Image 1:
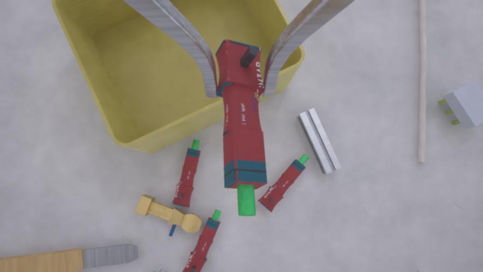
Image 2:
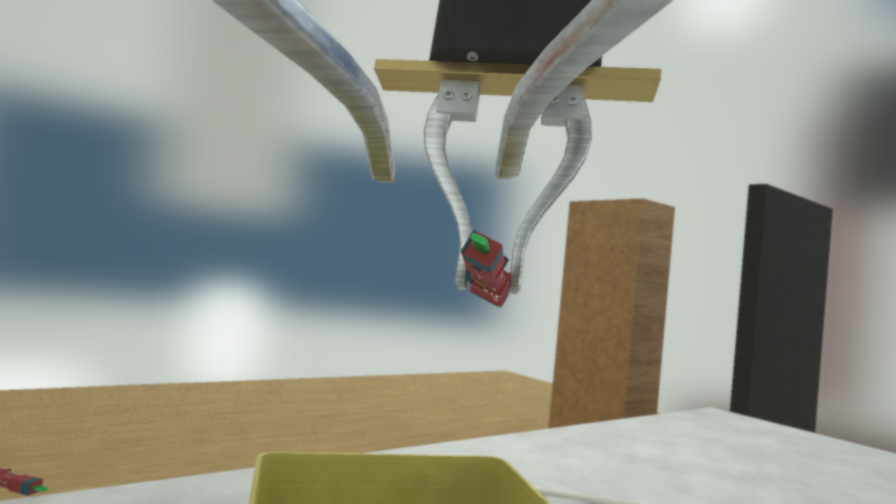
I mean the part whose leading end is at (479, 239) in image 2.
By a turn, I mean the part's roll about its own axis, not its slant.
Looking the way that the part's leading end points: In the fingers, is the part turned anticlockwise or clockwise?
Anticlockwise

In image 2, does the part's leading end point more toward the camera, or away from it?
Toward
